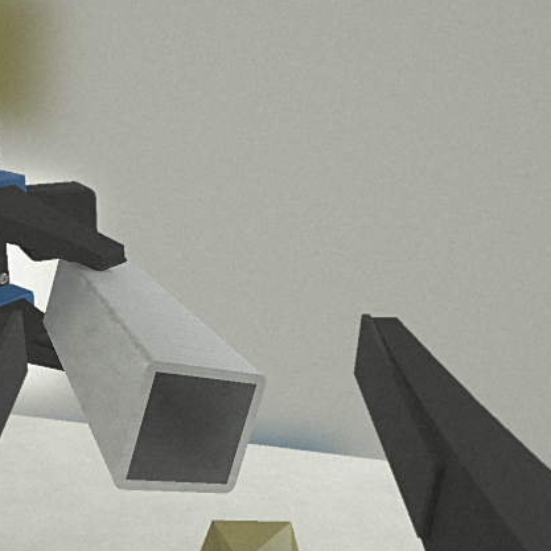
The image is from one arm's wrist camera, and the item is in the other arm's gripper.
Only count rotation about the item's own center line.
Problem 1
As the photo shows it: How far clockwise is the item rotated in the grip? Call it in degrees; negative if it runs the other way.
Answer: 18
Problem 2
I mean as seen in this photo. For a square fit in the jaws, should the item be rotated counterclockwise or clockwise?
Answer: counterclockwise
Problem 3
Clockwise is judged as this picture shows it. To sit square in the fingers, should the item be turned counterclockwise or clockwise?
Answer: counterclockwise
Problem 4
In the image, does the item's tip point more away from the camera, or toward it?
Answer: toward
